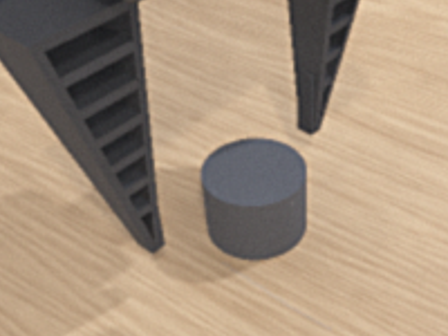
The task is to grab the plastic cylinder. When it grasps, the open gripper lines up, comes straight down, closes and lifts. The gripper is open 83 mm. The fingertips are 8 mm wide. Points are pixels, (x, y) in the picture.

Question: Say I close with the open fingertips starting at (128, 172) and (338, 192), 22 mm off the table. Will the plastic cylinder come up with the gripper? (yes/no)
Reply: yes
